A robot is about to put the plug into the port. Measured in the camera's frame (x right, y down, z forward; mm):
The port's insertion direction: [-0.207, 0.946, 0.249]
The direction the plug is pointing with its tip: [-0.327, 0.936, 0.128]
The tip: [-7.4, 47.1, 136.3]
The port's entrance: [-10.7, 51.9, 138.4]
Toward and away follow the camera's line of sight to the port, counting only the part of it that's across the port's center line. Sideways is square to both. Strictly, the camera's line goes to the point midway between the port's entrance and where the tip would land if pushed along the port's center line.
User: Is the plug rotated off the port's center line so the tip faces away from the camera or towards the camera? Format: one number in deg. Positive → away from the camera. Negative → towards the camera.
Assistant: -7

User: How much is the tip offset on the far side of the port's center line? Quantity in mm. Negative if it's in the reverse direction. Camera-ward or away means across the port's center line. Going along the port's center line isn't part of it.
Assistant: -1

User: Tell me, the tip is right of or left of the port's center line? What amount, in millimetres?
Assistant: right, 2 mm

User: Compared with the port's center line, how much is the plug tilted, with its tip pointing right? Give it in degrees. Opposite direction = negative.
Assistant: -7
